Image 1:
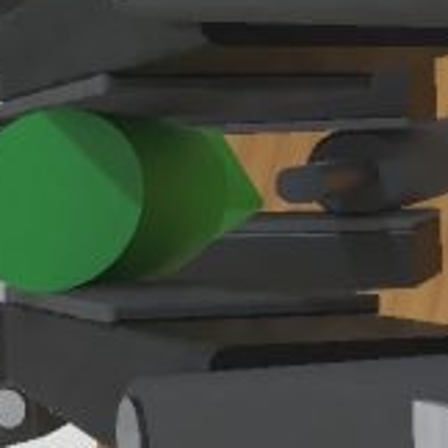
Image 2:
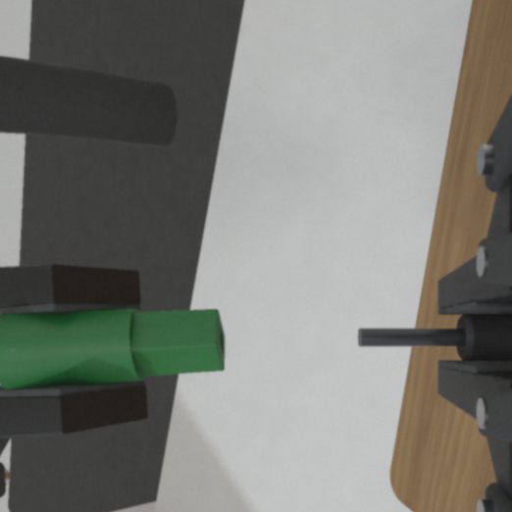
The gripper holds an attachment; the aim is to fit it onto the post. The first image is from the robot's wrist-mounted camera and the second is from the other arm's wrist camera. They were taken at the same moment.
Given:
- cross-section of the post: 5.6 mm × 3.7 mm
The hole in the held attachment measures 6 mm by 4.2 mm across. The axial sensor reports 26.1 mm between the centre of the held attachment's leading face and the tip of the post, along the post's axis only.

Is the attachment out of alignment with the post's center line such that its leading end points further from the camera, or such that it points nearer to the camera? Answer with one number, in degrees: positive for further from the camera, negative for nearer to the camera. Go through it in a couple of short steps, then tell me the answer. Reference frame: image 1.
Leading end at [197, 197]
30 mm back along its center line: [80, 199]
If it were straight, that would be at [62, 223]
The difference has a component of 21.4 px nearer to the camera
At about 12.35 px/mm, that's 21.4 / 12.35 = 1.7 mm
Its tail end leans asin(1.7 / 30) = 3° that way, so its leading end points further from the camera
=> 3

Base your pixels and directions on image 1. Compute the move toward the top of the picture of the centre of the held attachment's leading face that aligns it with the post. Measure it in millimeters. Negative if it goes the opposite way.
-0.8

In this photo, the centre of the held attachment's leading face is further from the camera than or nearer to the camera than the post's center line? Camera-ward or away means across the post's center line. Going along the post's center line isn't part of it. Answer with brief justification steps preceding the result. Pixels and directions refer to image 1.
Image 1: leading end at [197, 197], post at [300, 185]
Image 2: leading end at [221, 340], post at [359, 337]
Let g be the gap along the axis, d the offset away from image 1's camera, and s the offset downward in image 1
s ≈ -0.8 mm
In image 1 it looks 9.1 mm out along the axis: 0.29 g + 0.96 d + 0.01 s = 9.1
In image 2 it looks 25.6 mm out along the axis: 0.99 g - 0.13 d + 0.02 s = 25.6
Solving: g = 26.1 mm, d = 1.6 mm
=> Further

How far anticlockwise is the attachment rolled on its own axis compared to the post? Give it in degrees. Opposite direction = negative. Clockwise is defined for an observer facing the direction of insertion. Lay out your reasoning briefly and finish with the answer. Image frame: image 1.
Across its leading end, its midline runs from [174, 158] to [221, 235]
Matched to the post, that would run from [196, 151] to [198, 242]
So it's rolled about 31° anticlockwise
=> 31

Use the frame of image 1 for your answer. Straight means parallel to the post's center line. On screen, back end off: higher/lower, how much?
Higher, 3°

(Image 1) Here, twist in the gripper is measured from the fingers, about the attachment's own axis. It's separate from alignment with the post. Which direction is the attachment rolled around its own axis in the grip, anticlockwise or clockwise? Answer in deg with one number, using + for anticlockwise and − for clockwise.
31
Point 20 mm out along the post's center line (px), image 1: [239, 198]
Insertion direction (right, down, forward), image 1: [0.39, -0.07, 0.92]
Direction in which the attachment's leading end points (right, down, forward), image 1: [0.34, -0.01, 0.94]
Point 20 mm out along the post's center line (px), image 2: [255, 337]
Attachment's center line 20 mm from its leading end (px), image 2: [105, 346]
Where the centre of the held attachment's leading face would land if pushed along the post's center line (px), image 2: [360, 340]
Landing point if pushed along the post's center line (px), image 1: [283, 180]
